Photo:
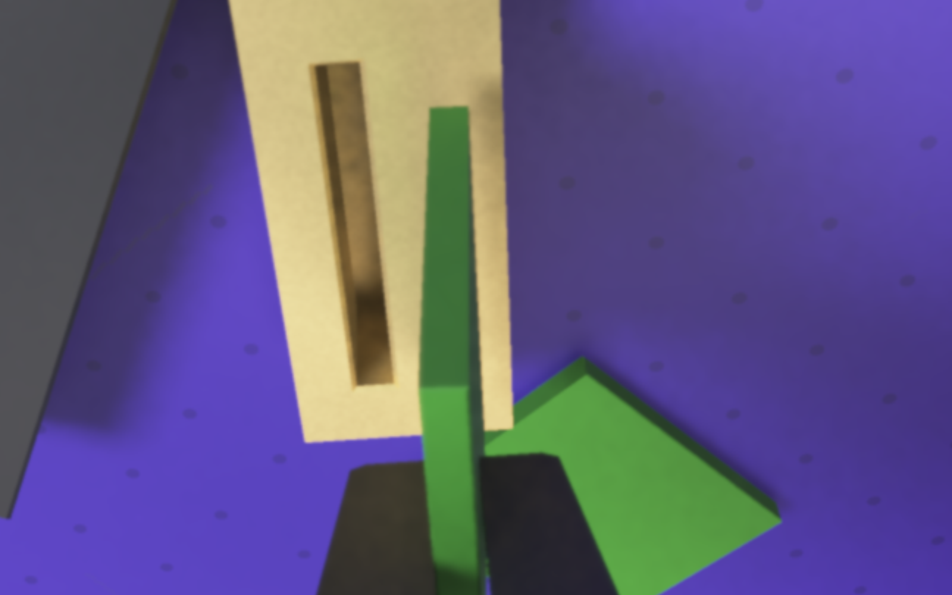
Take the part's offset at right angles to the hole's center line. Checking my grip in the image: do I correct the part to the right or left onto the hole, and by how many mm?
Left, 10.3 mm
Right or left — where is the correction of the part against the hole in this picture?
Left
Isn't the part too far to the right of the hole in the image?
Yes
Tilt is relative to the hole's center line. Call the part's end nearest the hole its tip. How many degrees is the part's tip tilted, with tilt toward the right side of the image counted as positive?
4°
